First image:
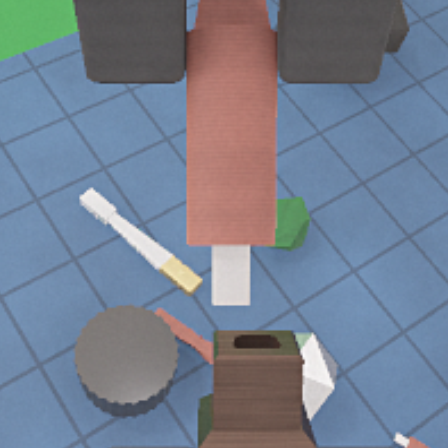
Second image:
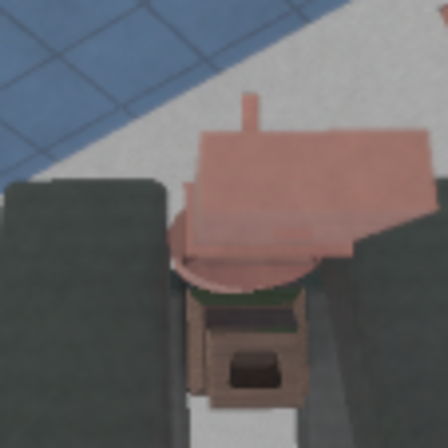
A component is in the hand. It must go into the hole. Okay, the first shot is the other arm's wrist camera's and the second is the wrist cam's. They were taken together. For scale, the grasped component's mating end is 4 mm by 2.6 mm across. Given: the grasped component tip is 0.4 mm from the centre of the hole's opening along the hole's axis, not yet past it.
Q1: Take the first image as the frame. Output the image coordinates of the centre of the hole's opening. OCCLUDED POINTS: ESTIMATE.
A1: (256, 341)
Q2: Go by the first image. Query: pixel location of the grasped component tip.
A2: (230, 303)
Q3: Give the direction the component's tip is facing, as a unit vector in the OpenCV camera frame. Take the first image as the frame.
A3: [0.00, 1.00, 0.09]
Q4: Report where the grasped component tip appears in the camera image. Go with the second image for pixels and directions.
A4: (227, 257)
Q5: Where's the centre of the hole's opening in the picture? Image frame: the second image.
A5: (255, 369)
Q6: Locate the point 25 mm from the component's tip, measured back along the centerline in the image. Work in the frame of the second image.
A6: (244, 240)
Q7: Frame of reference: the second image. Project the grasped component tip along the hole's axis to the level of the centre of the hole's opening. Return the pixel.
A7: (226, 256)
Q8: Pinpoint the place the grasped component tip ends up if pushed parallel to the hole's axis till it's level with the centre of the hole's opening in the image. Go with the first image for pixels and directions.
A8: (230, 307)
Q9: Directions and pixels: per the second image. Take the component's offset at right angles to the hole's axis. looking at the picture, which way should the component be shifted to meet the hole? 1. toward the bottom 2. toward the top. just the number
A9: 1
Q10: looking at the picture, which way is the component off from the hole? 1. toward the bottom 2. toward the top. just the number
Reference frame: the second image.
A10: 2
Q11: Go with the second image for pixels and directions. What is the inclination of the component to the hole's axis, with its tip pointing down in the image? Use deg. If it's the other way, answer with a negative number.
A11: 13
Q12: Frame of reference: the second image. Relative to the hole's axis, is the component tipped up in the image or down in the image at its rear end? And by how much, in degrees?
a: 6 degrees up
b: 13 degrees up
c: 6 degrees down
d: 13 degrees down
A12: b
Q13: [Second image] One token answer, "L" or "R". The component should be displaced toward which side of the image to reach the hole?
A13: R
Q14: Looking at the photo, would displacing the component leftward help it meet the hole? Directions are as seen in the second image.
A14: No
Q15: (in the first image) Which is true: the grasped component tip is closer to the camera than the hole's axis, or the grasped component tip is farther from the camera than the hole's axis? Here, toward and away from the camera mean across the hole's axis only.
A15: Farther
